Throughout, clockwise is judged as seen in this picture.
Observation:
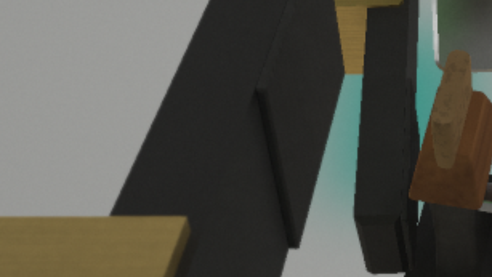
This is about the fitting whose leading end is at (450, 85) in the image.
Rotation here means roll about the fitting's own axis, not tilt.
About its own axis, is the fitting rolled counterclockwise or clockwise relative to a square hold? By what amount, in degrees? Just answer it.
clockwise, 12 deg
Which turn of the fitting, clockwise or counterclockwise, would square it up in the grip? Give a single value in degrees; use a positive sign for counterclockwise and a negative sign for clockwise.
12
